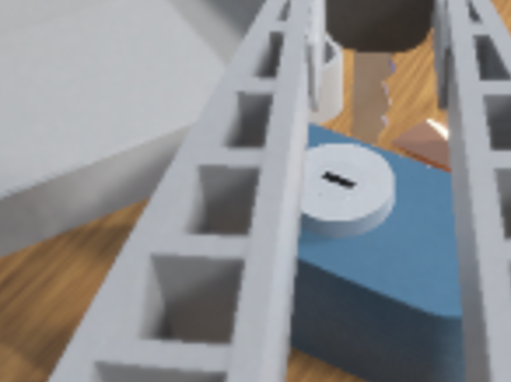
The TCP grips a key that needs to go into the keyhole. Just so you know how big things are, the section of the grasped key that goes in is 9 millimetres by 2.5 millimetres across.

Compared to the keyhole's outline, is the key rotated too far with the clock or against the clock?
against
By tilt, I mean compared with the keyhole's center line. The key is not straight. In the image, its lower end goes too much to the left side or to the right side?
left
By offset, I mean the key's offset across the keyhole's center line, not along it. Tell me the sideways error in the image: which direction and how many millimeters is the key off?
Right, 8.0 mm
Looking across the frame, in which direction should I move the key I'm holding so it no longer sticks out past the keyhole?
To the left.
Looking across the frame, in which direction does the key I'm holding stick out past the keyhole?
To the right.
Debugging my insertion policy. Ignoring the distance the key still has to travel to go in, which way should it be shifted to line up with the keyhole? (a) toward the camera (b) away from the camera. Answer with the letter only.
b
